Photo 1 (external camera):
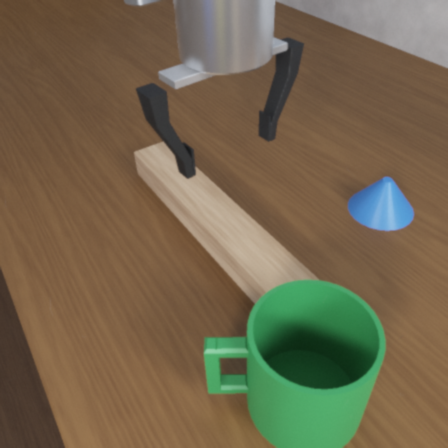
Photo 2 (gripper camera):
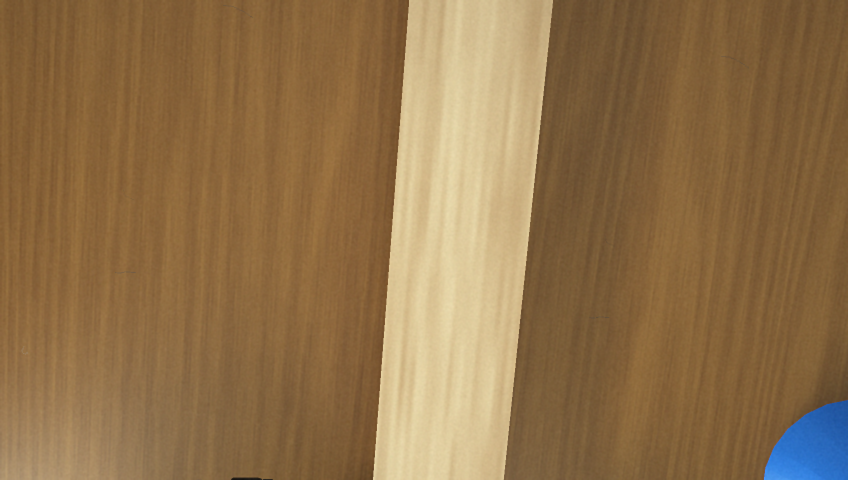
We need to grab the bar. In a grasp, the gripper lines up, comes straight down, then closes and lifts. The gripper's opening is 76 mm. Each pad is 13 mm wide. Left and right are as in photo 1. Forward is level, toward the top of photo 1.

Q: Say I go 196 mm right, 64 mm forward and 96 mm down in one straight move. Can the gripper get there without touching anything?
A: No
